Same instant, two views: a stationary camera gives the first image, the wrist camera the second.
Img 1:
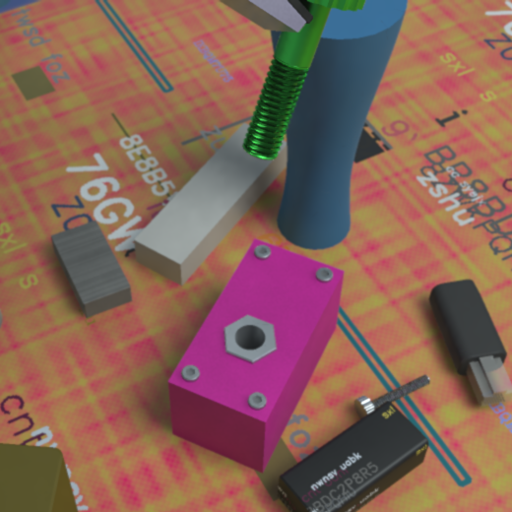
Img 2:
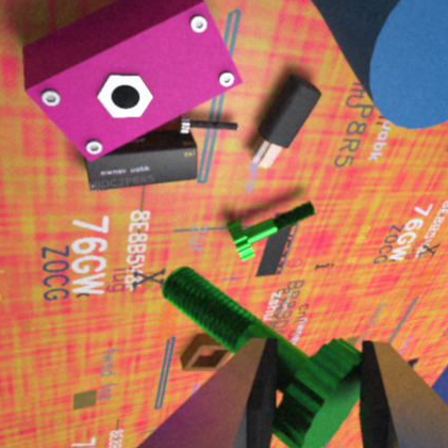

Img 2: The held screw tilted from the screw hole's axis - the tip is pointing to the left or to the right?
Left

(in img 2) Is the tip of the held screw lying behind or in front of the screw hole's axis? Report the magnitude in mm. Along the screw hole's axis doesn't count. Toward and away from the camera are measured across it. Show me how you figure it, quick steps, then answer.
Img 2: tip at (177, 282), screw hole at (125, 97)
Img 1: tip at (259, 151), screw hole at (250, 337)
Let g be the gap along the axis, d the offset away from img 2's camera, and s the offset to the right in img 2
s ≈ -1.7 mm
In img 2 it looks 45.8 mm out along the axis: 0.48 g + 0.88 d + 0.01 s = 45.8
In img 1 it looks 48.7 mm out along the axis: 0.57 g - 0.54 d + 0.62 s = 48.7
Solving: g = 90.1 mm, d = 2.9 mm
Answer: Behind, 2.9 mm

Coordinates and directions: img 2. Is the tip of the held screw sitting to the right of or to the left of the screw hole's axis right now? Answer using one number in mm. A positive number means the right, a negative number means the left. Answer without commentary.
-1.7

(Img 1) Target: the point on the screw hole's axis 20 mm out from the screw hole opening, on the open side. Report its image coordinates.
(251, 301)

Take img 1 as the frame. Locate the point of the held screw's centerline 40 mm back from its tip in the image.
(310, 6)

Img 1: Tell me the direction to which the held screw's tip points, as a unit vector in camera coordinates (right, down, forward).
[-0.29, 0.82, 0.49]

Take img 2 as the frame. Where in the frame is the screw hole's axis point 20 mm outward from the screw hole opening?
(134, 125)

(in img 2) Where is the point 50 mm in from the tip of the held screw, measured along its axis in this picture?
(332, 403)

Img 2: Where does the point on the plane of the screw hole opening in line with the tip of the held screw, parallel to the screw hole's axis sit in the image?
(123, 104)

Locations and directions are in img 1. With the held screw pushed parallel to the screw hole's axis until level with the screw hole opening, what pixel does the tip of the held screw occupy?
(252, 345)

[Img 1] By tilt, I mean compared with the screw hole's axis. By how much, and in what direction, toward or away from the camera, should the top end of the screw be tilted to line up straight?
21° toward the camera

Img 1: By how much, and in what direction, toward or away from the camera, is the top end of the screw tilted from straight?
21° away from the camera

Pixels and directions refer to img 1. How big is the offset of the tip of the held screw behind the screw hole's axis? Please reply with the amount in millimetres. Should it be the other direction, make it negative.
-3.1
